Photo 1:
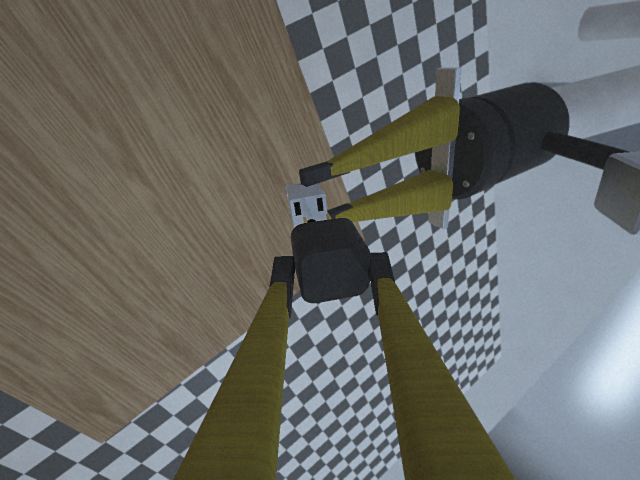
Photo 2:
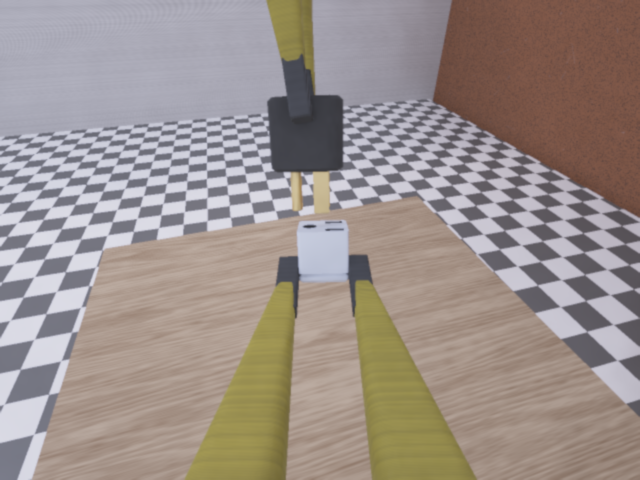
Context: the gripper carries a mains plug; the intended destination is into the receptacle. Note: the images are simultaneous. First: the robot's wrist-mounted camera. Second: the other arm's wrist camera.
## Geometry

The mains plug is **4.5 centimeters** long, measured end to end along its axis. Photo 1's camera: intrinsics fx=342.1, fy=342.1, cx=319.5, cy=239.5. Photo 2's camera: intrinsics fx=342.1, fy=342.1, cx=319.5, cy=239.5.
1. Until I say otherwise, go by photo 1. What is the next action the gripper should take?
Twist the mains plug 3° anticlockwise, as seen from its tail end. Shift the mains plug 1 mm to the left and 5 mm toward the viewer. Then push it straight in.
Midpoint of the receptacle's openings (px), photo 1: (310, 214)
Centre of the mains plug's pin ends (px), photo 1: (316, 228)
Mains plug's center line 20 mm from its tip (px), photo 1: (324, 246)
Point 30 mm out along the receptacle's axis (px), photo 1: (320, 240)
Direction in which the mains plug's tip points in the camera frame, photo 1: [-0.19, -0.48, 0.86]
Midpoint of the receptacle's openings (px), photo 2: (322, 226)
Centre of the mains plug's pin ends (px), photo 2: (310, 210)
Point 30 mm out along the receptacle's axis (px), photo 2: (321, 158)
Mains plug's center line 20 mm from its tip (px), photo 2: (309, 163)
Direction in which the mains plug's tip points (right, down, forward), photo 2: [0.03, 0.95, 0.30]
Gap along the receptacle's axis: 8 mm
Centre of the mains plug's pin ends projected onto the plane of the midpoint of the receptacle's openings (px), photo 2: (311, 227)
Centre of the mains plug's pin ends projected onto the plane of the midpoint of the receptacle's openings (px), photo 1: (314, 222)
